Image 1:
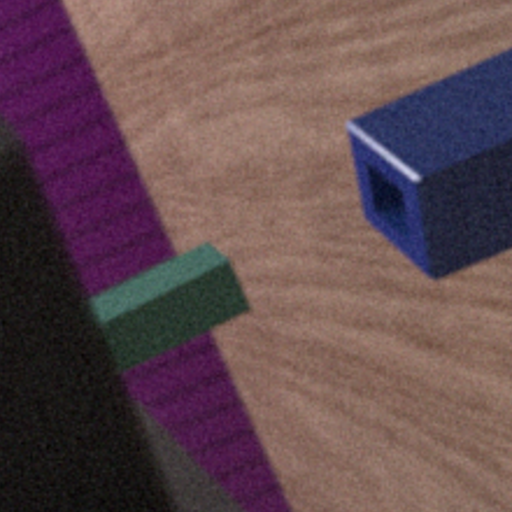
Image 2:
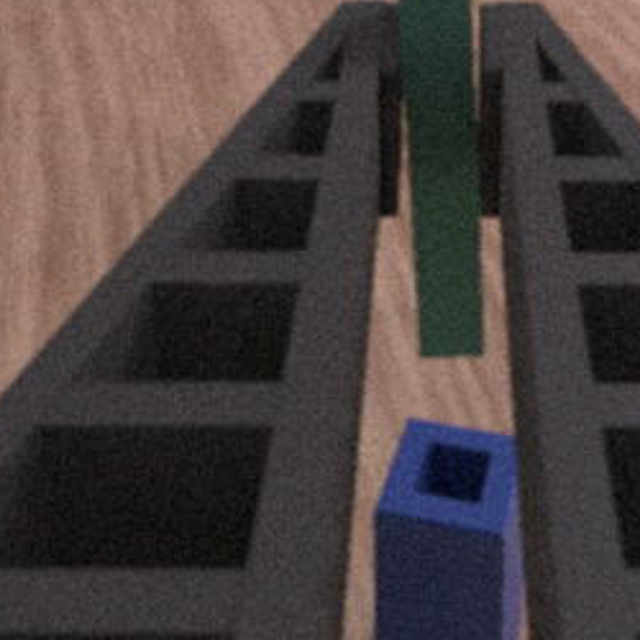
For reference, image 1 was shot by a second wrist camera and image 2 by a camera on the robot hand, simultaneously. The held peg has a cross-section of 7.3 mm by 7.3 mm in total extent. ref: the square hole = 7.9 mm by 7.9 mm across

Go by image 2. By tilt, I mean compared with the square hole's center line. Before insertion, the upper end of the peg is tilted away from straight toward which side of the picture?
Left
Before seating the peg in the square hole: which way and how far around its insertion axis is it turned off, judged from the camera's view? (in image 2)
counterclockwise 13°
